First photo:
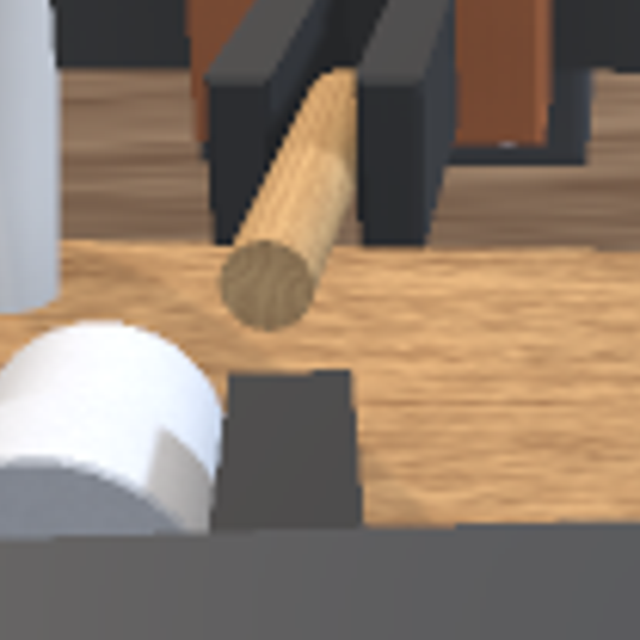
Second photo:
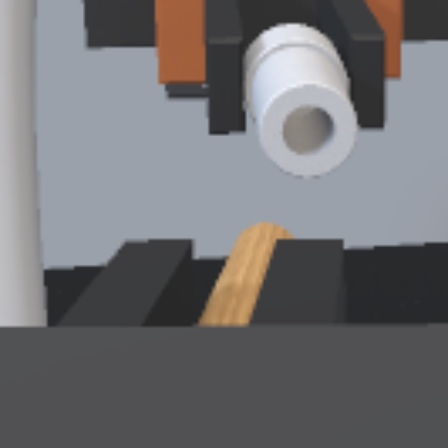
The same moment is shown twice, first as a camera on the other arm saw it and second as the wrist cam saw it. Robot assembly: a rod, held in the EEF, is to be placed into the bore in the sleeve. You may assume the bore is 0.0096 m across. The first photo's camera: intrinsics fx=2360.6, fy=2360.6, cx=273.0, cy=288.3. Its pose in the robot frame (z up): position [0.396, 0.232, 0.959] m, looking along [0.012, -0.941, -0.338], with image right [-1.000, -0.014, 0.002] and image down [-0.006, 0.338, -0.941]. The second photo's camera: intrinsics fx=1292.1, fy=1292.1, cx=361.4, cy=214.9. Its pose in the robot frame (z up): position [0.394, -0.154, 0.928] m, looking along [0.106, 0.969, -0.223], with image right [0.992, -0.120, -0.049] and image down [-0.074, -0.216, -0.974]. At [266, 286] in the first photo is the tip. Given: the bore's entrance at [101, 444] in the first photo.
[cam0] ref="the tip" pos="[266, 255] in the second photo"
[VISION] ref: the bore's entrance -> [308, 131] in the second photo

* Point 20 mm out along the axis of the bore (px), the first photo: [122, 378]
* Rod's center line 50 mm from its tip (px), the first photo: [331, 137]
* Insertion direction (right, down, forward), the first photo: [-0.01, 0.20, -0.98]
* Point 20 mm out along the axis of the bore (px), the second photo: [319, 166]
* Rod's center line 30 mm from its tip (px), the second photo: [243, 318]
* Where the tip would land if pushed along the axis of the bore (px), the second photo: [248, 133]
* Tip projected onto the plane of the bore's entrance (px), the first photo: [253, 442]
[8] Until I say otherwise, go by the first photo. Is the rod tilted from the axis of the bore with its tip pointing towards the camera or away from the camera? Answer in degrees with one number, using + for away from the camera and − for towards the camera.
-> 10
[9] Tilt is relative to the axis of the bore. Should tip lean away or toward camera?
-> toward
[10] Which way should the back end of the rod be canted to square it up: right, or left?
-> It should be canted left.
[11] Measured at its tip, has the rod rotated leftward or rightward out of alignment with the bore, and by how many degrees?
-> Leftward, 6°
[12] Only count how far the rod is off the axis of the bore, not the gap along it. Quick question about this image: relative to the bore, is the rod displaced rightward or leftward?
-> It's displaced rightward.
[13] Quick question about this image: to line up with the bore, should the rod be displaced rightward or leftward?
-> It should be displaced leftward.
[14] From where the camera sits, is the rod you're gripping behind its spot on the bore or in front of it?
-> In front
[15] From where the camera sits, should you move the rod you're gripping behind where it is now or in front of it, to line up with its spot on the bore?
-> Behind
